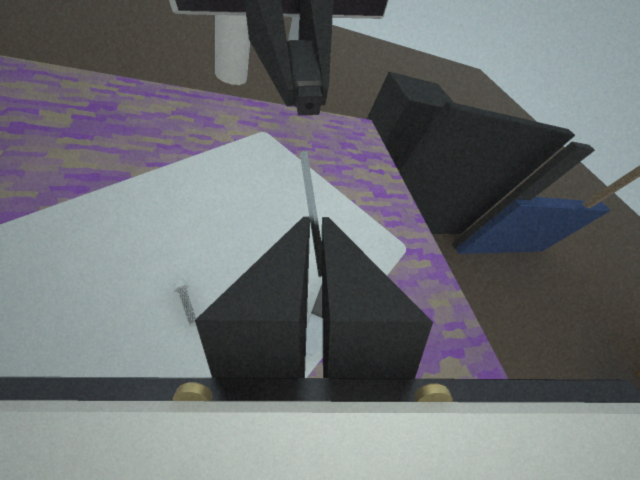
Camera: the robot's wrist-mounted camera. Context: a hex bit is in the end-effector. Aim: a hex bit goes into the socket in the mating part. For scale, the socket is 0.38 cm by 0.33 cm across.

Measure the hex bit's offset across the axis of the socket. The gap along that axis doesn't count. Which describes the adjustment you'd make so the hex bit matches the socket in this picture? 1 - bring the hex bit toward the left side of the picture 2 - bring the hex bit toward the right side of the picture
2
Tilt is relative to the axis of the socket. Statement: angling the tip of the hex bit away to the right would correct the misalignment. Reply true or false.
false
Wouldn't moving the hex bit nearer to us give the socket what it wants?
Yes
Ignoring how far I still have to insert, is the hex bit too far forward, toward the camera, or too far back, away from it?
It's too far back.
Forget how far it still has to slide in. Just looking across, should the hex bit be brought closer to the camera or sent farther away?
closer
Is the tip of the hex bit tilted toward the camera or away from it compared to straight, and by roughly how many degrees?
Toward the camera, 8°
